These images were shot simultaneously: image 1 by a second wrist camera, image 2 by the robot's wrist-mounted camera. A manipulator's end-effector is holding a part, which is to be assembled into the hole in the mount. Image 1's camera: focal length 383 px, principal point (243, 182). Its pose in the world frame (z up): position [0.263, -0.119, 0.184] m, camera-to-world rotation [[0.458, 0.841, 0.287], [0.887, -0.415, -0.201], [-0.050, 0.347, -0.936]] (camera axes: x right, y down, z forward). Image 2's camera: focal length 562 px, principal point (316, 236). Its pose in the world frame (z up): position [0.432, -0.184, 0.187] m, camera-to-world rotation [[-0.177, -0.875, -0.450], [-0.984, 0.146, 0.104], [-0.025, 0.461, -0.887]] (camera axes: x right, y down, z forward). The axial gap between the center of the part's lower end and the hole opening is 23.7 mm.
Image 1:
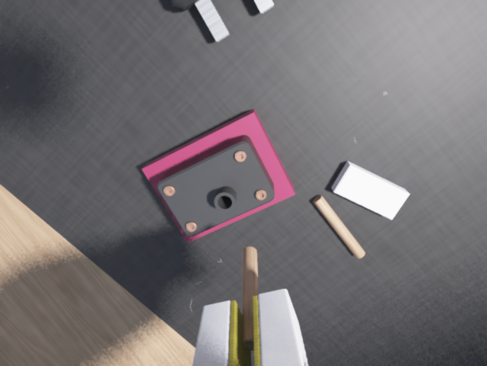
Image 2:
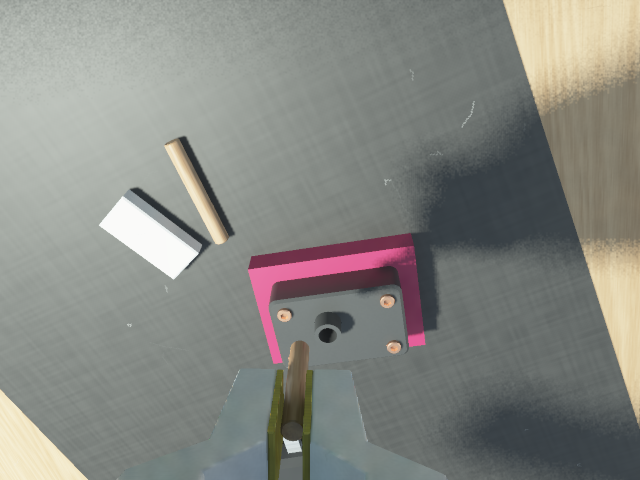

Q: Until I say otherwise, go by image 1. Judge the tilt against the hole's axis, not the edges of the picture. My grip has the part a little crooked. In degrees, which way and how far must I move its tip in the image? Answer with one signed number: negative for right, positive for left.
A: -4°

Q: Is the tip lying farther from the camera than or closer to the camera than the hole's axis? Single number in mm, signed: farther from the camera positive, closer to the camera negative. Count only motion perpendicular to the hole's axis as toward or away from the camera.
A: 8

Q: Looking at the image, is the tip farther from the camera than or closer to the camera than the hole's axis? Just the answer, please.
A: Farther

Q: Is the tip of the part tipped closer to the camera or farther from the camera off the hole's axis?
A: Closer

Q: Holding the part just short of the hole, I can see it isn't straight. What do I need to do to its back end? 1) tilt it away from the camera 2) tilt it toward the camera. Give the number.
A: 2
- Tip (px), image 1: (249, 251)
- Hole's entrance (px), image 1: (224, 202)
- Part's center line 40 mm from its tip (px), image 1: (251, 343)
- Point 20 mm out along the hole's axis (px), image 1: (219, 222)
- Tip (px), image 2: (299, 348)
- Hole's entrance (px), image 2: (327, 335)
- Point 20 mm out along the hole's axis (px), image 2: (327, 375)
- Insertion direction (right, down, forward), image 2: [0.02, -0.46, 0.89]
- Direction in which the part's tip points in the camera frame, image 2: [0.01, -0.27, 0.96]
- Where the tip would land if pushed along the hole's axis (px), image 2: (303, 303)
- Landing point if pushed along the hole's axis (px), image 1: (251, 224)
